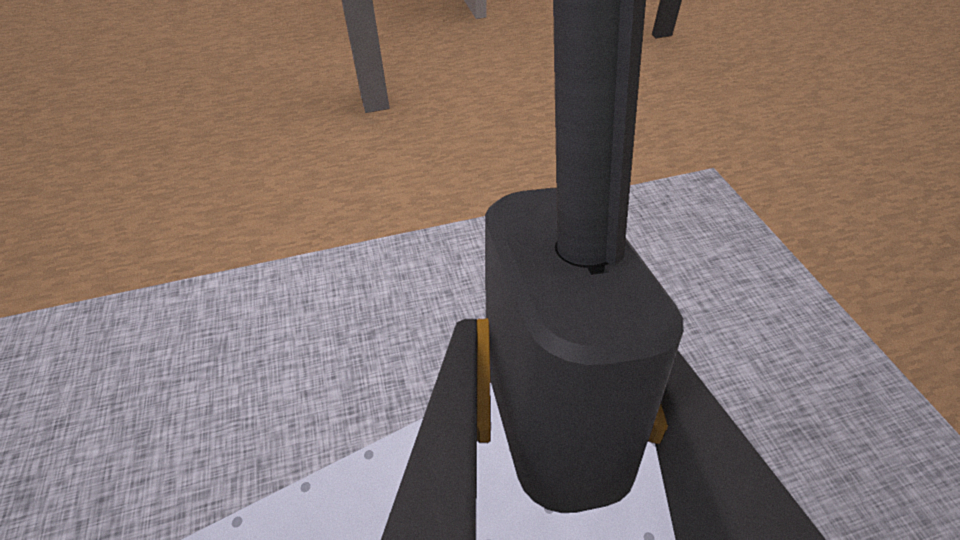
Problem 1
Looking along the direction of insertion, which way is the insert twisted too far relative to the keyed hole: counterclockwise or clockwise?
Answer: counterclockwise
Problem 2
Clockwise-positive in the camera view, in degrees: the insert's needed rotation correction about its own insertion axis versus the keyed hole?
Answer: 32°
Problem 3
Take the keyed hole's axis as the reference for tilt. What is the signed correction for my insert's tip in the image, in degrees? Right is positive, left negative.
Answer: -5°
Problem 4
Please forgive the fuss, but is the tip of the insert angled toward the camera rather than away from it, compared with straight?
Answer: No
